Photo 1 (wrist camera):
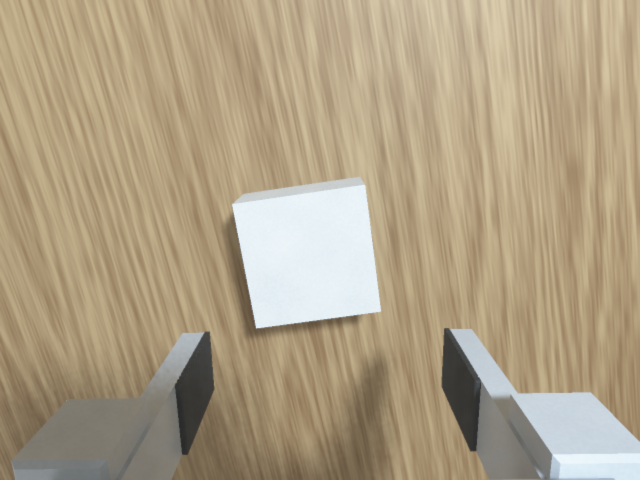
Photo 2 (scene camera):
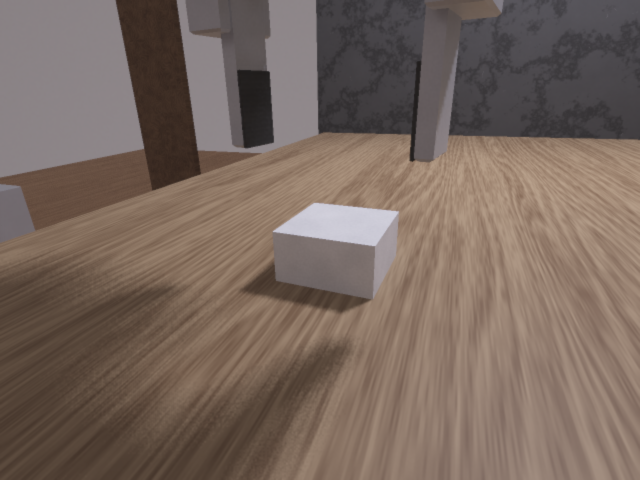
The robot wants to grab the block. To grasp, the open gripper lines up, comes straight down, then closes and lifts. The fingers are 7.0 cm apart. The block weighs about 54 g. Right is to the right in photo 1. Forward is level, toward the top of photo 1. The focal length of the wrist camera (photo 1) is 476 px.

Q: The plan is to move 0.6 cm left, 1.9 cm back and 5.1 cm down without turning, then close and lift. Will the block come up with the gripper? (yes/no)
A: no

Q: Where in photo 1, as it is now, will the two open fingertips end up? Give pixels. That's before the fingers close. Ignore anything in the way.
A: (228, 341) and (395, 339)
